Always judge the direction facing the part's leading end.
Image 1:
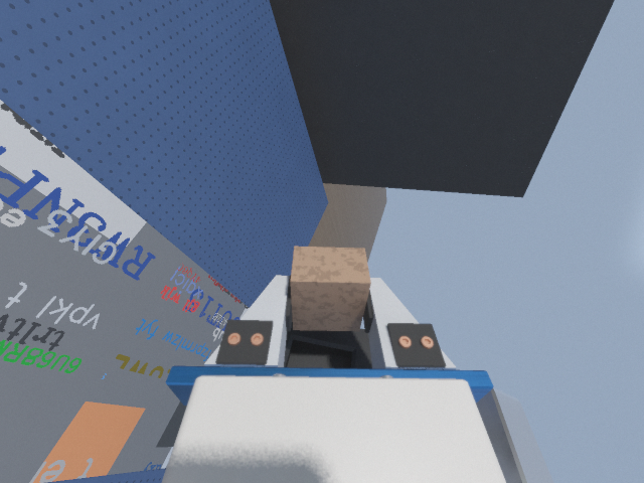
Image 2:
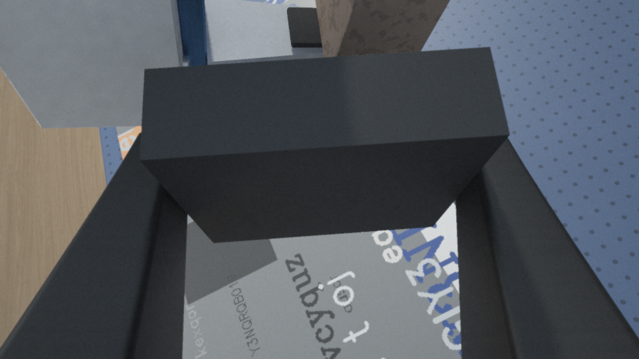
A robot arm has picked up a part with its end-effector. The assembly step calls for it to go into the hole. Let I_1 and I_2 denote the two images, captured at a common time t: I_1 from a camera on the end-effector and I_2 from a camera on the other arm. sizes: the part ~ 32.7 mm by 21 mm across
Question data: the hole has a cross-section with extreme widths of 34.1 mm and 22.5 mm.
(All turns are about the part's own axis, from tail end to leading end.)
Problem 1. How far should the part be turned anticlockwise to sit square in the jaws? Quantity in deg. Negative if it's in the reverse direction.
0.0
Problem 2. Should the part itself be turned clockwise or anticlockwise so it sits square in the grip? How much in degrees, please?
0.0°
